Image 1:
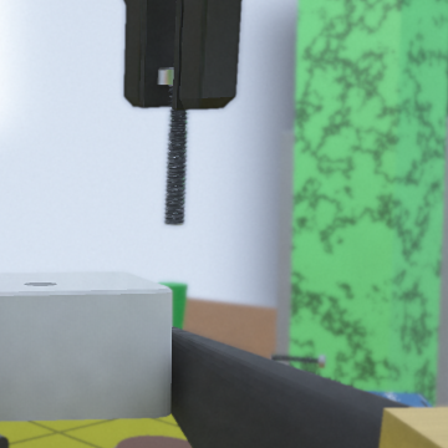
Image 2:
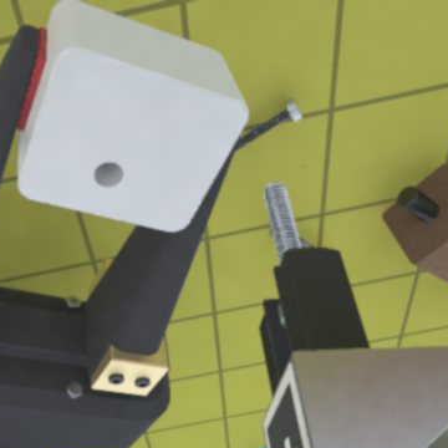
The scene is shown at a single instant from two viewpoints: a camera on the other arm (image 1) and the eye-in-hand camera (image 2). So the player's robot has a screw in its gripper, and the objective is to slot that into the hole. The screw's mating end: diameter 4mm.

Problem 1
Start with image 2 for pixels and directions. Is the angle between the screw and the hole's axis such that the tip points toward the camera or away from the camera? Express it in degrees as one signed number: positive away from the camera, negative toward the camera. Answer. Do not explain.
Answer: -6.2
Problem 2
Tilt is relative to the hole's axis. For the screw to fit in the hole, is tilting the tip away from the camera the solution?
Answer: Yes
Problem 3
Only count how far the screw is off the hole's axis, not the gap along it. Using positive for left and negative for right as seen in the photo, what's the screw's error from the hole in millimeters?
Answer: -28 mm
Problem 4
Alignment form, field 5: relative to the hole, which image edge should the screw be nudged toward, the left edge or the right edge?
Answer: Left edge
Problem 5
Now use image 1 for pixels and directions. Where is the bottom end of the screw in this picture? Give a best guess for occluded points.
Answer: (174, 223)
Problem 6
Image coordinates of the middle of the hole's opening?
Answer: (40, 284)
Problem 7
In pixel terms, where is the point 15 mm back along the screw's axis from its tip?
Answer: (177, 141)
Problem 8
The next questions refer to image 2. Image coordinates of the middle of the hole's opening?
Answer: (108, 174)
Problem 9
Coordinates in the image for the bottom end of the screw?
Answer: (274, 189)
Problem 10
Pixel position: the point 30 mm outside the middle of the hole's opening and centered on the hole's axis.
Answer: (126, 290)
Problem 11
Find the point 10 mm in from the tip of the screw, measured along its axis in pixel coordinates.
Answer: (284, 232)
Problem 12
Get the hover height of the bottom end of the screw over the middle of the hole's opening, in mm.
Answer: 9 mm
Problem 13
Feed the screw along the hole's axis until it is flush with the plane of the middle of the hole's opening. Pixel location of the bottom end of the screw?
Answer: (260, 159)
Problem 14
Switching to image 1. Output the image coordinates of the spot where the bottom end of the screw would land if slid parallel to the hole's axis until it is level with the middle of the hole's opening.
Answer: (173, 274)
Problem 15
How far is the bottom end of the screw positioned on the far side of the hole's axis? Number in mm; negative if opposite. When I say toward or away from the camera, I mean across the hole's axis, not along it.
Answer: 17
